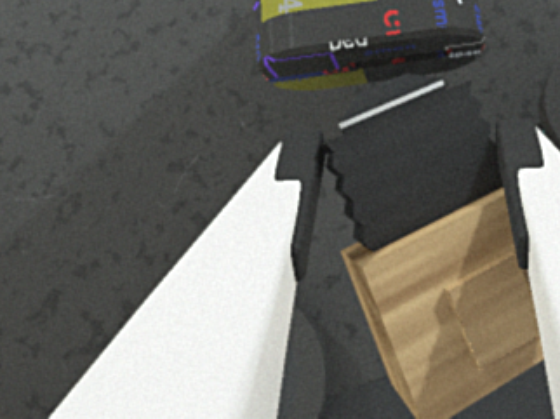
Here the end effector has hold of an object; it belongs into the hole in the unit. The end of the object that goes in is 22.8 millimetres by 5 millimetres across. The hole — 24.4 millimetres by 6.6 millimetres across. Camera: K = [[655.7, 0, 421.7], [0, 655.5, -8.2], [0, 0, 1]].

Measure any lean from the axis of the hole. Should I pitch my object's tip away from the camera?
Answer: Yes.
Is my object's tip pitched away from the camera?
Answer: No.
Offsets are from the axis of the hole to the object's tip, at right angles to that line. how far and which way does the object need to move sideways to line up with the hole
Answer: 5 mm right
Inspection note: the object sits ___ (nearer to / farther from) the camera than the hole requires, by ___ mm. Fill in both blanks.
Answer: Nearer to, 10 mm
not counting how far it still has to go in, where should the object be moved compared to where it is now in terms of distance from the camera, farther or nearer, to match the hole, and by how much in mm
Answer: farther, 10 mm
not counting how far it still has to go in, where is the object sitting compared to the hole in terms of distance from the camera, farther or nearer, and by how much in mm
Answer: nearer, 10 mm
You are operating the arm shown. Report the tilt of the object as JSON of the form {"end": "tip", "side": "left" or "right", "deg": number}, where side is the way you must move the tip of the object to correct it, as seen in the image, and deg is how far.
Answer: {"end": "tip", "side": "right", "deg": 15}
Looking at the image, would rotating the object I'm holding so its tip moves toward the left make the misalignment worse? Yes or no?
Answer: Yes
